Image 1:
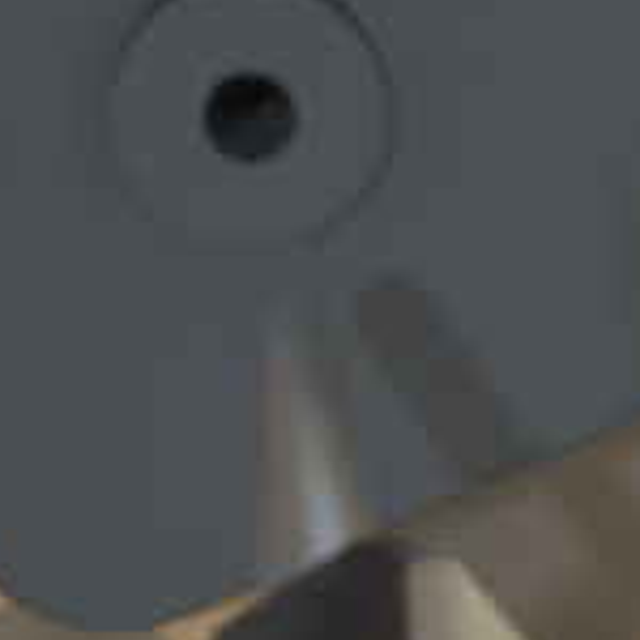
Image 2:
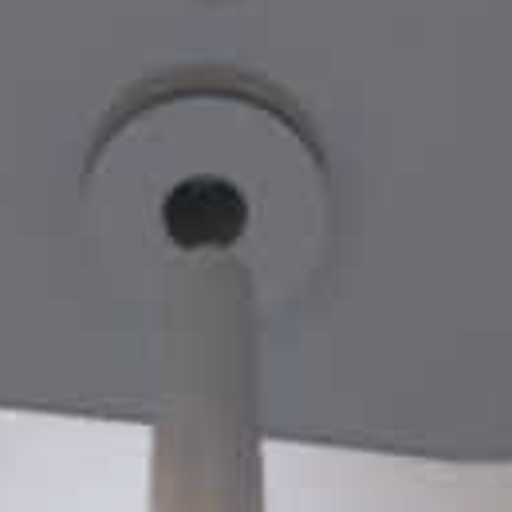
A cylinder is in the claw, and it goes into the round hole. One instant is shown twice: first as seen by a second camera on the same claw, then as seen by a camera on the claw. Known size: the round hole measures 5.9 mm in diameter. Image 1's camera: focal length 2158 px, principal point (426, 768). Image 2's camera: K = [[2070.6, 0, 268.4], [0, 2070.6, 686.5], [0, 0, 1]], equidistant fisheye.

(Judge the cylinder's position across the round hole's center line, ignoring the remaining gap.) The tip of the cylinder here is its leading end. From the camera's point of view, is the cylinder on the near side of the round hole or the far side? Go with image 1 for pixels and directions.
The far side.
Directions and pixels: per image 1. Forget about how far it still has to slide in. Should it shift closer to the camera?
Yes
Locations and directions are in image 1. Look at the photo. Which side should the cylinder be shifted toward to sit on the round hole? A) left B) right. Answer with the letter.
A
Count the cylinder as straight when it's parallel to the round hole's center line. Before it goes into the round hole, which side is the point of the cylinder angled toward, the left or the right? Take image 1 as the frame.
It's angled toward the left.
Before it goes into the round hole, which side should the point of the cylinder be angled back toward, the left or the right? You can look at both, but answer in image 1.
It should be angled back toward the right.
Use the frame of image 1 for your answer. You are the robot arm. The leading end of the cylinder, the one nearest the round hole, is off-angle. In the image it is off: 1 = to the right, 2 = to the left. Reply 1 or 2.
2
